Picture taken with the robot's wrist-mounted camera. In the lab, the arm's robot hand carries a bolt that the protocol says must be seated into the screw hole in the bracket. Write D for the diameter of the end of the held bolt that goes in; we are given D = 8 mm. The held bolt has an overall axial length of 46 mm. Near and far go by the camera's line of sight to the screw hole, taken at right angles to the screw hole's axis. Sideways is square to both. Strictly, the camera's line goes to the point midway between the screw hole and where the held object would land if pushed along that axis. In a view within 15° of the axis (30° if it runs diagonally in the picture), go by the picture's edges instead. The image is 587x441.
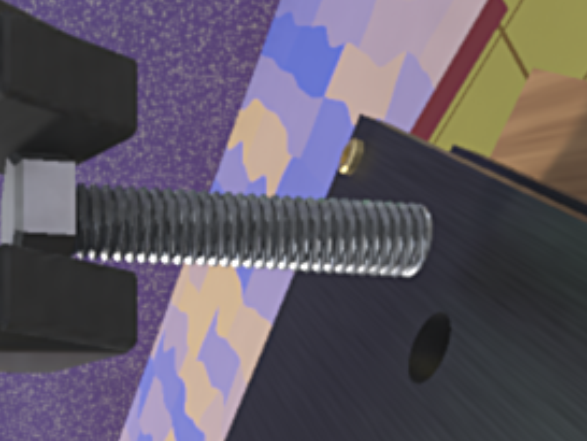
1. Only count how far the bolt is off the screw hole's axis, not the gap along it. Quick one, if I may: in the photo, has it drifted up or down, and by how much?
Up, 10.5 mm

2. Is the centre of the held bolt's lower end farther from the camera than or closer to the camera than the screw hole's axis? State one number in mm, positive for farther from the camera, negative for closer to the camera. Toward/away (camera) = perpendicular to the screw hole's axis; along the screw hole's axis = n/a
4.4

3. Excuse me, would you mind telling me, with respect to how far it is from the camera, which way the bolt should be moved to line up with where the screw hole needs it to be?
Nearer the camera

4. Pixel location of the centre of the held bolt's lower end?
[414, 240]

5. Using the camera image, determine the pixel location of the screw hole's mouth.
[428, 348]

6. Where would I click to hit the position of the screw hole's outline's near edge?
[445, 354]

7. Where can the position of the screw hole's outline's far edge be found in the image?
[413, 341]

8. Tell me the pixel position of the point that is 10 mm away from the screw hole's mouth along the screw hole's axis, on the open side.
[348, 324]

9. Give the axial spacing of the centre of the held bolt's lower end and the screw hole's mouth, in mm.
4.3

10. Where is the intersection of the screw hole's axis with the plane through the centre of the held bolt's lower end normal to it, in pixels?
[394, 338]

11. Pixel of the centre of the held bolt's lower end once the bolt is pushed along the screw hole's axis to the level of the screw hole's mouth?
[448, 251]
